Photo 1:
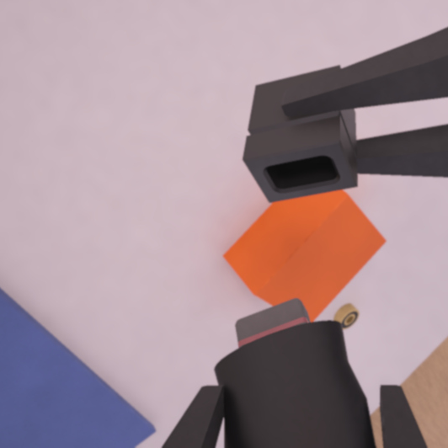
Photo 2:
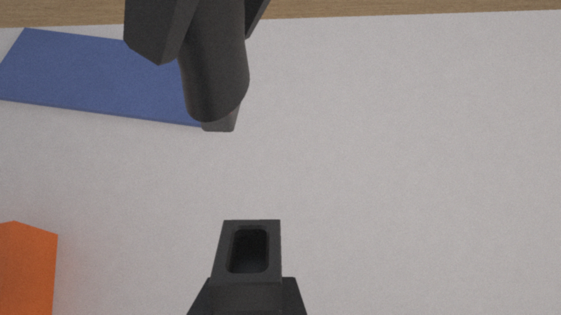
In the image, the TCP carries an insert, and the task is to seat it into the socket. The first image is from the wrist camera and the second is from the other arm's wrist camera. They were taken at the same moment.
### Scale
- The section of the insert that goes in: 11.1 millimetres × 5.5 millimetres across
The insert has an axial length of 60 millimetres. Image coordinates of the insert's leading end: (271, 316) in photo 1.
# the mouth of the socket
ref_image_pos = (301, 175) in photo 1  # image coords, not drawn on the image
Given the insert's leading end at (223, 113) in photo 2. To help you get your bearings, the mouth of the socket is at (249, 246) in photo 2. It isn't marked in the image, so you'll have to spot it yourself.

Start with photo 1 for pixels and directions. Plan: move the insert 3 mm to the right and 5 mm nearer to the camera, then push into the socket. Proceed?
Not yet. Tilt the insert's back end 15.9° to the left and 6.5° further from the camera, pivoting on its leading end. Turn it 3.9° anticlockwise, as seen from its back end. Then make that move, and push it straight in.
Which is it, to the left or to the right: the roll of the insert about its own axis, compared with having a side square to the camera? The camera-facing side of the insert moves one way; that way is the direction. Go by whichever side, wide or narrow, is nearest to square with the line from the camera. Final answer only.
left
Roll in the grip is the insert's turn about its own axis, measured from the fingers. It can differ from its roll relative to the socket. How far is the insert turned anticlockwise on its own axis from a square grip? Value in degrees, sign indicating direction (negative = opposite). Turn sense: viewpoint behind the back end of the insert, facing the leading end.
11.6
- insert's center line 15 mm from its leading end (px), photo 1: (292, 406)
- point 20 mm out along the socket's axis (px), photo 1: (295, 266)
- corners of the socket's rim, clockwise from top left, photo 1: (263, 169), (328, 156), (339, 181), (277, 192)
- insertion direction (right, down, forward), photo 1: [0.00, -0.78, 0.63]
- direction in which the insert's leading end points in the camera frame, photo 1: [-0.28, -0.70, 0.66]
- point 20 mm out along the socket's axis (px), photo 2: (243, 157)
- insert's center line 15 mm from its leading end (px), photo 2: (210, 28)
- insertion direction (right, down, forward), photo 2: [0.00, 0.90, 0.44]
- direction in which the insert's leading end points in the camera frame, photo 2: [0.00, 0.73, 0.69]
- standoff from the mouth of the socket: 26 mm
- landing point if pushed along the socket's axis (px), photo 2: (233, 230)
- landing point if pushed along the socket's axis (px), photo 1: (283, 192)
